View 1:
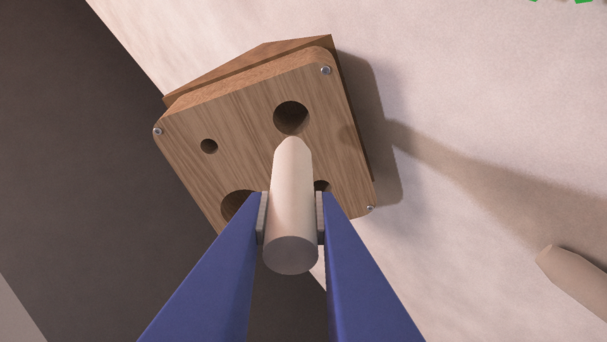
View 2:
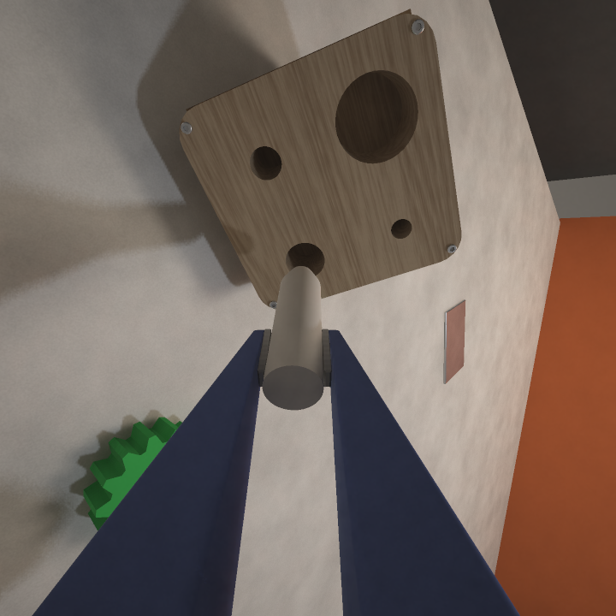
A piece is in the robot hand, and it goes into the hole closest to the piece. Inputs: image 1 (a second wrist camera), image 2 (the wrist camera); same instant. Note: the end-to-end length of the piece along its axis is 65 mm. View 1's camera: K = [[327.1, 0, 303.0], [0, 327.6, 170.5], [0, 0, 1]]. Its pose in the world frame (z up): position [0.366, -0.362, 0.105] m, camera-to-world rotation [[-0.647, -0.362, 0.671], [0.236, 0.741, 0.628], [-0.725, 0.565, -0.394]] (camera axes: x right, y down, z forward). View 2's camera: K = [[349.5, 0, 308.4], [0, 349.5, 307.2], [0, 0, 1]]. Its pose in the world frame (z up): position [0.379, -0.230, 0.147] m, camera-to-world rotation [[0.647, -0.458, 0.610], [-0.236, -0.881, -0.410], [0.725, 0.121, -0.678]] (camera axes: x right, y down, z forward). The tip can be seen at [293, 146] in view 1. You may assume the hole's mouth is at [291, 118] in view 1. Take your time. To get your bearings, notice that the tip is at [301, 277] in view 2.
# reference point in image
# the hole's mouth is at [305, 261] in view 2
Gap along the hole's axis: 23 mm
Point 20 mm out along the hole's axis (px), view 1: [290, 136]
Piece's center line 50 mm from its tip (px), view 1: [291, 221]
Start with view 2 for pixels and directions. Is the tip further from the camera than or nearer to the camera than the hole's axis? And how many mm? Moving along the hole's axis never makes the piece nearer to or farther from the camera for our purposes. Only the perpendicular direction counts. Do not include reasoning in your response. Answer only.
Nearer, 3 mm
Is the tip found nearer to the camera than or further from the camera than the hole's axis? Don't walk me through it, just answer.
Nearer
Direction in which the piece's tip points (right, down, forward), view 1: [-0.01, -0.55, 0.84]
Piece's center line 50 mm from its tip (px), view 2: [295, 352]
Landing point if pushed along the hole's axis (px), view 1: [294, 124]
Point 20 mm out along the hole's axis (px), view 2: [304, 280]
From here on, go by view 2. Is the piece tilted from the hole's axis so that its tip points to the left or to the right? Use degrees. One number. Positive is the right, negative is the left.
0.9
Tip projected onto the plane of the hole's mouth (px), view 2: [302, 254]
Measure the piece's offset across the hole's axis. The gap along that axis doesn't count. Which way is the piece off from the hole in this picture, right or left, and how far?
Left, 2 mm
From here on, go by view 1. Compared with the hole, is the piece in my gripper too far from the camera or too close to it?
It's too far from the camera.
